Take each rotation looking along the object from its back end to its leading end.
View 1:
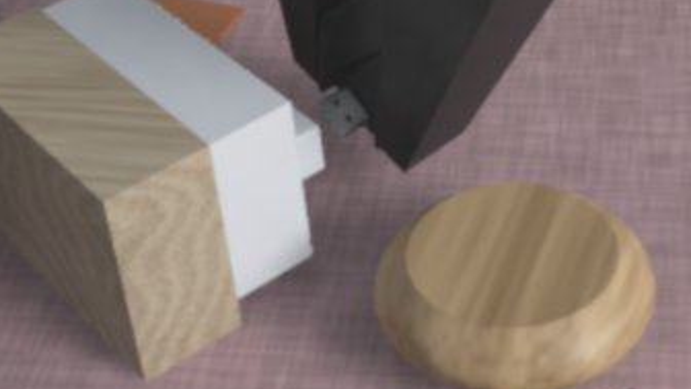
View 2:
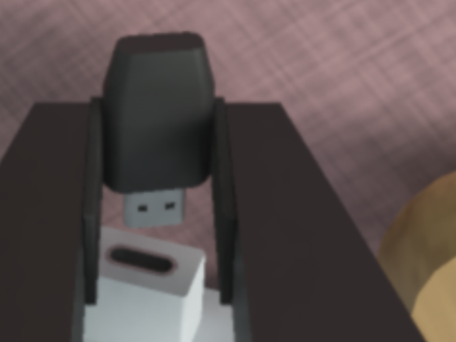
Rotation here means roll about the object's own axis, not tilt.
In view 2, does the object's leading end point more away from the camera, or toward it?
Away

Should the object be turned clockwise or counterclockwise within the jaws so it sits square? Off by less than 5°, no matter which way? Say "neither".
Clockwise
